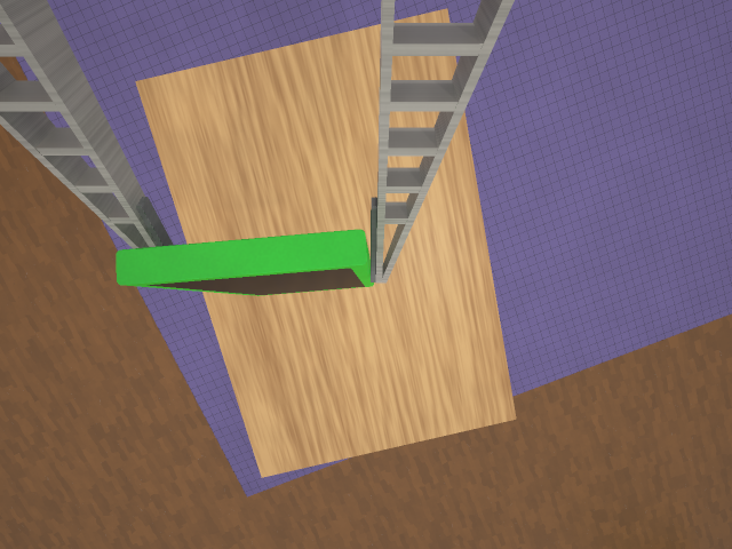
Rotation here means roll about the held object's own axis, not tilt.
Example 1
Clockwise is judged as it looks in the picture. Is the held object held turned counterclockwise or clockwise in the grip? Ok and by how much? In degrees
counterclockwise, 5 degrees
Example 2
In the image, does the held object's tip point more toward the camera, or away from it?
away
